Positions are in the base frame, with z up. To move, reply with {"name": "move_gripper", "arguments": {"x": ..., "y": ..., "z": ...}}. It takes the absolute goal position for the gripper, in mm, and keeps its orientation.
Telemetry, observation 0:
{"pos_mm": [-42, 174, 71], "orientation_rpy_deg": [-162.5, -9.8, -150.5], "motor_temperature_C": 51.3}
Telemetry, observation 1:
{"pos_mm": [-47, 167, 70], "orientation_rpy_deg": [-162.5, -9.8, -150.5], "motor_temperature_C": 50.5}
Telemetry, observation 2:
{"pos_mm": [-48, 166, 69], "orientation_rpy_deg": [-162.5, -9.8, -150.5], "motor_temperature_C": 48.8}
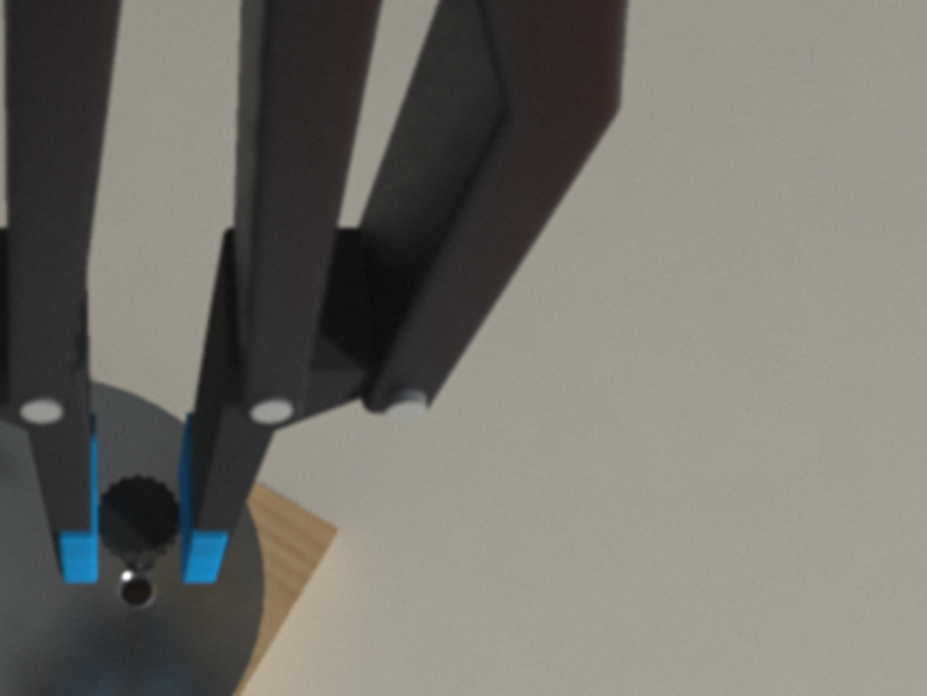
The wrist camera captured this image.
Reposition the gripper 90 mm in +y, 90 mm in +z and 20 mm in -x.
{"name": "move_gripper", "arguments": {"x": -68, "y": 256, "z": 159}}
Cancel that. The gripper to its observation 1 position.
{"name": "move_gripper", "arguments": {"x": -47, "y": 167, "z": 70}}
